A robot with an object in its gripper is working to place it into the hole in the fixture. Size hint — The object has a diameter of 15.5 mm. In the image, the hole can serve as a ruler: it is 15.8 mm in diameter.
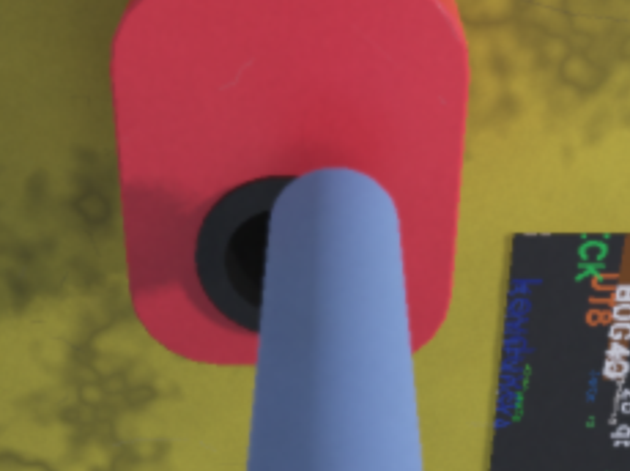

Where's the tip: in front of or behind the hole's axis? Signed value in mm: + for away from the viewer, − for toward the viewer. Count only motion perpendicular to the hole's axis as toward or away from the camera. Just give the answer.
-10.8

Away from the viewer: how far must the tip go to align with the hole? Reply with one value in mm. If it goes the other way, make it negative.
10.8

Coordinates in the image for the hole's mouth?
[283, 262]

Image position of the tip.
[334, 227]

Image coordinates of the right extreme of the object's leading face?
[397, 230]

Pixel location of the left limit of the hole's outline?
[224, 260]

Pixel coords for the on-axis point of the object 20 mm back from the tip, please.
[334, 311]

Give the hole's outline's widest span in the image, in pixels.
119

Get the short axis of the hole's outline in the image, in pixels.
104

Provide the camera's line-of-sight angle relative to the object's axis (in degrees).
26

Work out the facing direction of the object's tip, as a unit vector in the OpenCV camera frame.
[0.00, -0.56, 0.83]

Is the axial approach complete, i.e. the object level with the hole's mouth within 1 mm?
no

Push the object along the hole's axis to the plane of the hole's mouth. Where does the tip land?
[334, 190]
